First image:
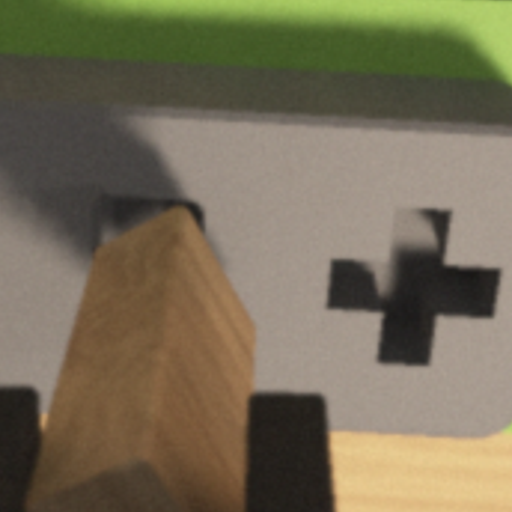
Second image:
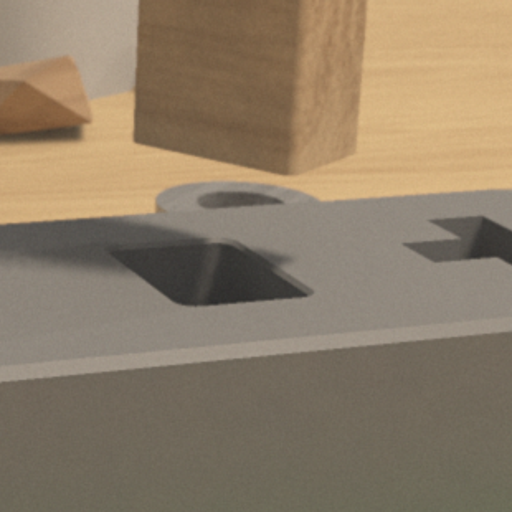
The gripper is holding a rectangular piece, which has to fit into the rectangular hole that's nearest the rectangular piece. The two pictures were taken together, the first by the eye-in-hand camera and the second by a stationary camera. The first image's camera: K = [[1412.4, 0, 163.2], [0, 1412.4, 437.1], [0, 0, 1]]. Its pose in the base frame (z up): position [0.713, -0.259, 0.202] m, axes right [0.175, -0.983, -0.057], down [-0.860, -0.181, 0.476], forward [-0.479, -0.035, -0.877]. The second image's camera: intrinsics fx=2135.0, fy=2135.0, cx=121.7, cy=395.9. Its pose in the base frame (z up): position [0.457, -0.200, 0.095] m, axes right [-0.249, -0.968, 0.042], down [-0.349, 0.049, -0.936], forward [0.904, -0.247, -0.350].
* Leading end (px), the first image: (175, 292)
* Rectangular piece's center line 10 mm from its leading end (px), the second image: (250, 43)
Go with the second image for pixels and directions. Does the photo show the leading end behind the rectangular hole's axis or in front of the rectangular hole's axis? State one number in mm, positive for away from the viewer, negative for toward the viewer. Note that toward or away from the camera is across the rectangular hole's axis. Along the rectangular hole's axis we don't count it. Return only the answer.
+4
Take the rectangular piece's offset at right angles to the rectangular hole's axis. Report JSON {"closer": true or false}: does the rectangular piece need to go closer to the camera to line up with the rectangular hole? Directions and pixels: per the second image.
{"closer": true}
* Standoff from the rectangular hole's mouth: 11 mm
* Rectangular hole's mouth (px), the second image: (207, 270)
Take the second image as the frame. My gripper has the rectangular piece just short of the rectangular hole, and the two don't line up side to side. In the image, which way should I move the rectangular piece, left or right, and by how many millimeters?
Left, 3 mm
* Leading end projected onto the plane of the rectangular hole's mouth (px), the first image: (180, 257)
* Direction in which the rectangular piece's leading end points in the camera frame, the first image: [0.07, -0.48, 0.87]
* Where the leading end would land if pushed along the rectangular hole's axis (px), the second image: (237, 259)
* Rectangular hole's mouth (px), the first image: (145, 273)
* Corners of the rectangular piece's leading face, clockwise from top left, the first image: (90, 251), (183, 202), (259, 332), (168, 376)
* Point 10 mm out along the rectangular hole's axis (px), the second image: (212, 169)
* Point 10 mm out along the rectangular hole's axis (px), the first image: (139, 304)
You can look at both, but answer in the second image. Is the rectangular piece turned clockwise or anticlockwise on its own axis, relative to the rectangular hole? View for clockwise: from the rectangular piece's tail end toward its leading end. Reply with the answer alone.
Anticlockwise
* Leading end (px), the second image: (244, 147)
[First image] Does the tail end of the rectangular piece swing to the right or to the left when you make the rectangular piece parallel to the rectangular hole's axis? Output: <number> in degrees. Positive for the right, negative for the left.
0
